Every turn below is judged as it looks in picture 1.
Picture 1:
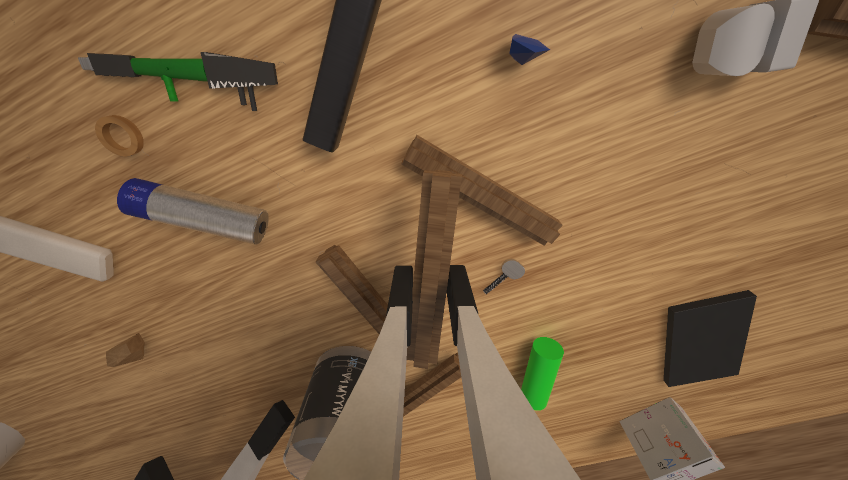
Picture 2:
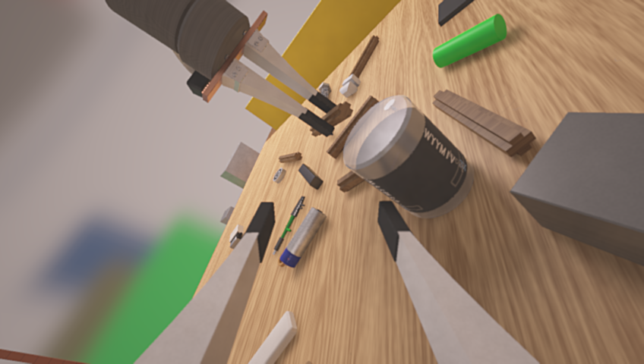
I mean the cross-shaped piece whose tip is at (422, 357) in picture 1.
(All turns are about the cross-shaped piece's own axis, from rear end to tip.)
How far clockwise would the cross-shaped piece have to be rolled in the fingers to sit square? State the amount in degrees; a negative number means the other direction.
-7.0

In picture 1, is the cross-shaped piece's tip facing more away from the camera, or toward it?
Away

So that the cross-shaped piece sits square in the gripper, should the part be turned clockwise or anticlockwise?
Anticlockwise
